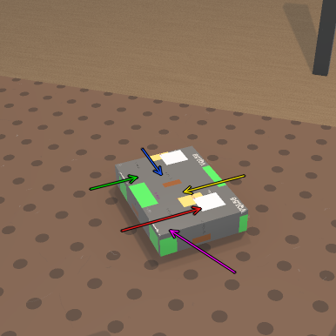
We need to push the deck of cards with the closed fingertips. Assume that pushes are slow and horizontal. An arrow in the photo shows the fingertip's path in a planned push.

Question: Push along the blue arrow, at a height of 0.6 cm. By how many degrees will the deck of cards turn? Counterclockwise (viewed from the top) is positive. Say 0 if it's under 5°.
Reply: 0
